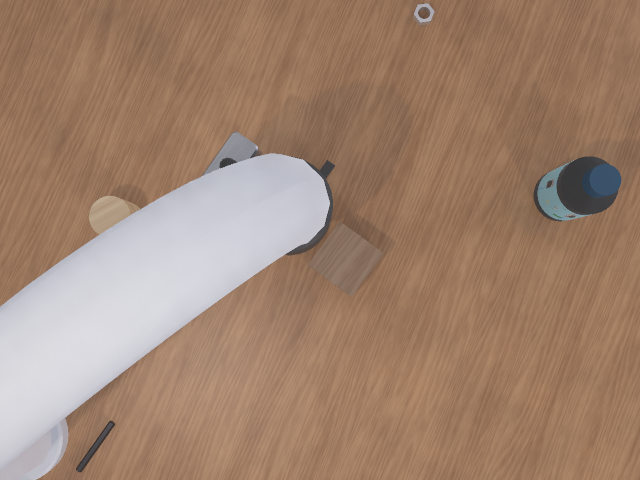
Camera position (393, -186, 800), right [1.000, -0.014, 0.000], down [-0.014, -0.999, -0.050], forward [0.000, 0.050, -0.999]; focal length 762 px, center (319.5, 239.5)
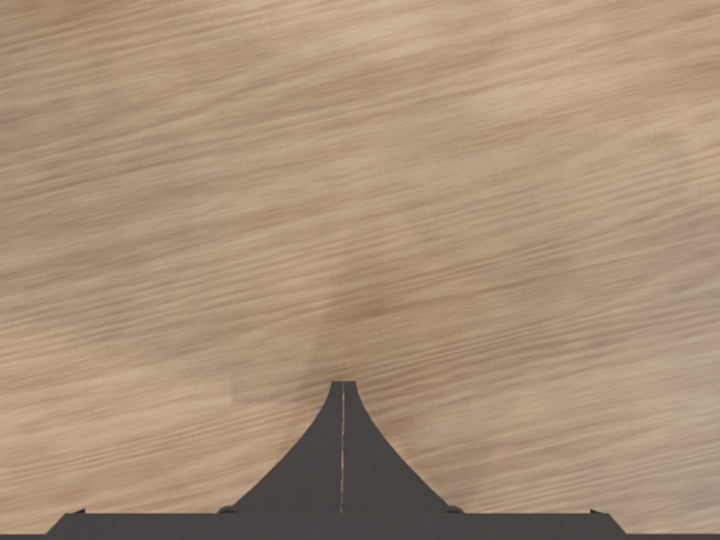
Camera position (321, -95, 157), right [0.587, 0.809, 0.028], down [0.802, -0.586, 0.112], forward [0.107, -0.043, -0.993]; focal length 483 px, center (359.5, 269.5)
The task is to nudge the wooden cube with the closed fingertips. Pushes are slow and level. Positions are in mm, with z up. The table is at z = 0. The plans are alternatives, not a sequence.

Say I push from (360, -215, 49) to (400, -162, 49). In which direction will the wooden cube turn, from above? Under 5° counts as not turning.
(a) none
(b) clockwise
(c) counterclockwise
b

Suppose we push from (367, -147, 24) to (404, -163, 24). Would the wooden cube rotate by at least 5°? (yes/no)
no
